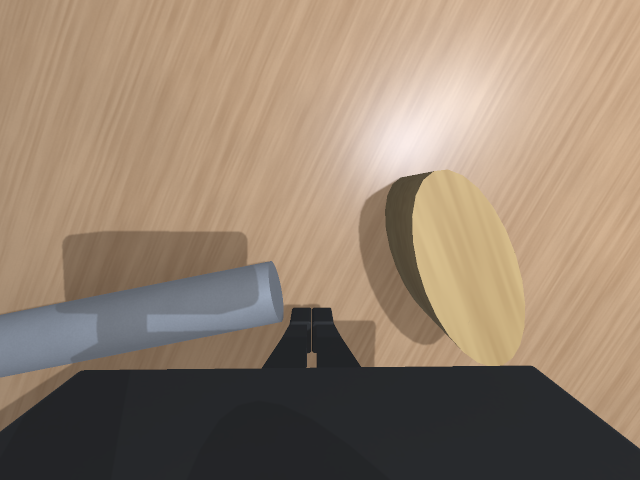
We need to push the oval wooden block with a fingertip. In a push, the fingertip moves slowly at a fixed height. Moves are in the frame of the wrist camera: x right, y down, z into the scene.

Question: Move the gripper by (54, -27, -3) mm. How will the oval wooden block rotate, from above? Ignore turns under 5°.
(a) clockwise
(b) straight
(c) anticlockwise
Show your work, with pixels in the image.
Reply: The push goes from (311, 321) to (427, 264).
In the image, it goes mostly right.
The center of mass is at (446, 261). Projected to the push's height, it's at (439, 258).
The push's line passes through the center of mass.
Pushing right, through the center of mass, slides it with almost no turn.
Answer: b

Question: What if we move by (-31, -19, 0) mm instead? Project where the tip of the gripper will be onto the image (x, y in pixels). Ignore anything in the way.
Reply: (246, 280)

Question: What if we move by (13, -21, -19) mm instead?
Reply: (341, 282)
